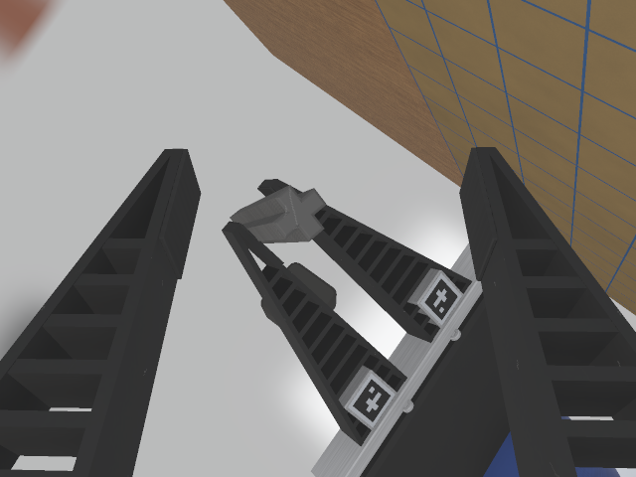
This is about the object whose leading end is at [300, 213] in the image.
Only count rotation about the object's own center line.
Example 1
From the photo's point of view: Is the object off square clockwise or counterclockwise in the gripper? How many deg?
11° clockwise
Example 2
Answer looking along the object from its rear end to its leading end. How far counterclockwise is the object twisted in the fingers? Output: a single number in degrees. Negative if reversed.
+11
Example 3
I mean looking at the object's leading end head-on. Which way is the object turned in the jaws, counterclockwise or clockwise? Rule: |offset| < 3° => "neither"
clockwise
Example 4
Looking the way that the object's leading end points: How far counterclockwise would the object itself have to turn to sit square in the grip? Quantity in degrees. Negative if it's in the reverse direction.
-11
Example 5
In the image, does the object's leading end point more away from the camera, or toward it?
toward
